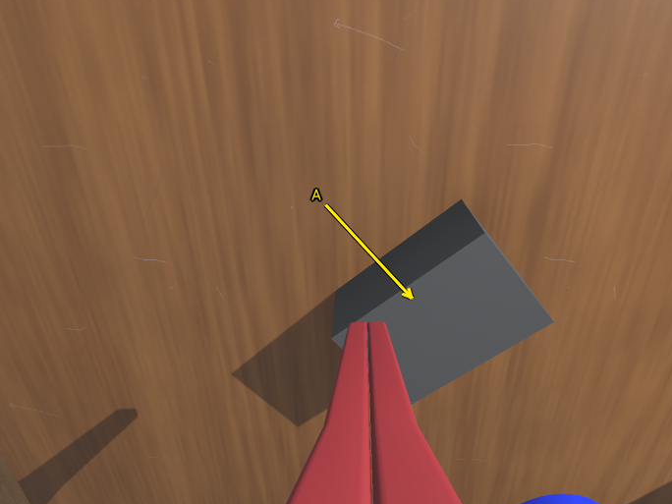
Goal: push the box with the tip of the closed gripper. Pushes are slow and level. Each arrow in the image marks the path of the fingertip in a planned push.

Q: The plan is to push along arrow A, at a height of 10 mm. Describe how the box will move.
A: It slides, and turns counterclockwise by about 10° (seen from above).
